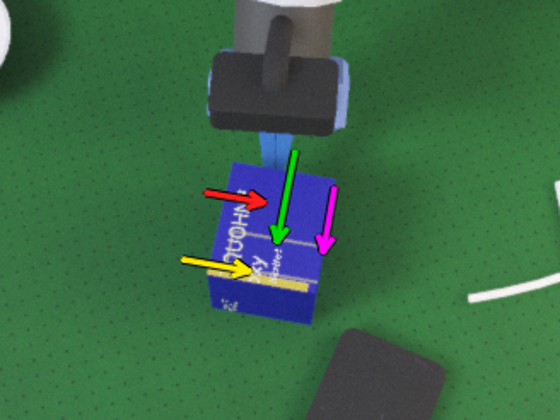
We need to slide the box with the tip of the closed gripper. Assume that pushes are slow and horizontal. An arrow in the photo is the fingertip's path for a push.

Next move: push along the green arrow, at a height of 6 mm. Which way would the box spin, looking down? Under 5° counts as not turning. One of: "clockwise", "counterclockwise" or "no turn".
no turn
